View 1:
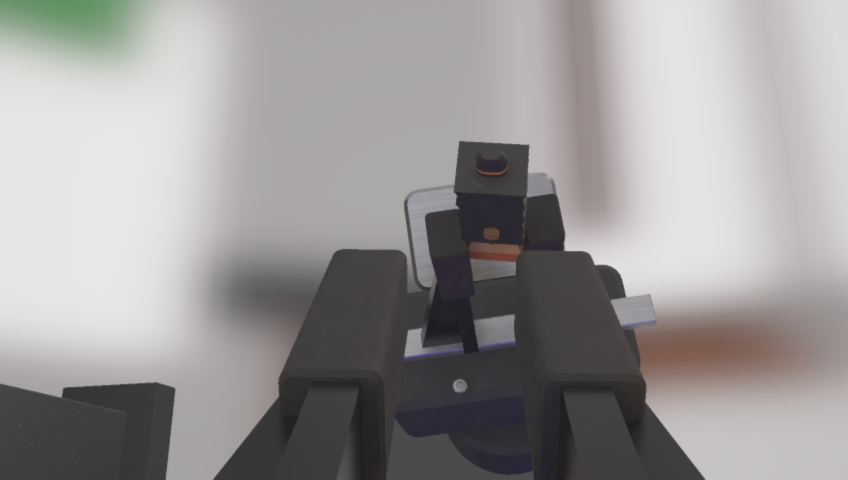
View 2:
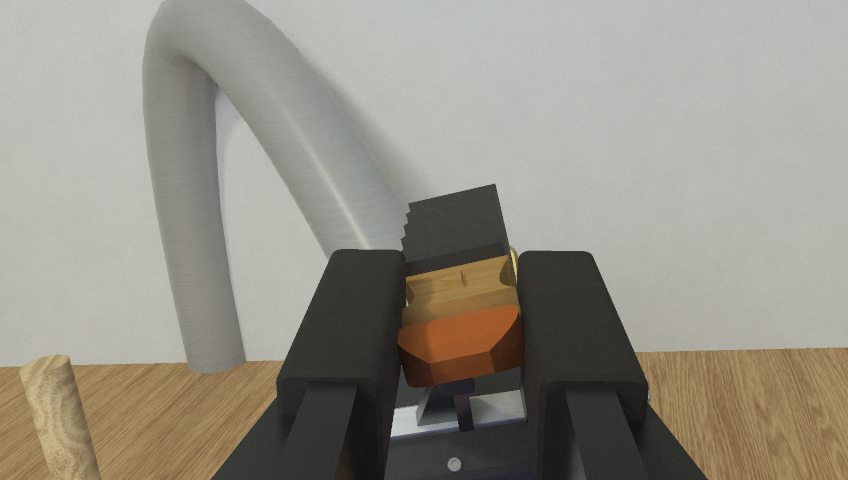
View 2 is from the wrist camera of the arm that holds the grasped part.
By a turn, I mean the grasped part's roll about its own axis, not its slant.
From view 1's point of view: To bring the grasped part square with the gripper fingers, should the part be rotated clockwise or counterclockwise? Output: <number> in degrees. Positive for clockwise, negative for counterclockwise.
-13
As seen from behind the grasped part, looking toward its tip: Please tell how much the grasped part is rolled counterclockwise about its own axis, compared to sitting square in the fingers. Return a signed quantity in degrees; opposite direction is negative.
+13
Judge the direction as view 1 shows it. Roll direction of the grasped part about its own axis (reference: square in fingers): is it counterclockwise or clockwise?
clockwise
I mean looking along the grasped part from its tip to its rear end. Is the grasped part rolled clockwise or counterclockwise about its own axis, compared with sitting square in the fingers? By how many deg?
clockwise, 13°
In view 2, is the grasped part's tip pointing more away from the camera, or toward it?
away
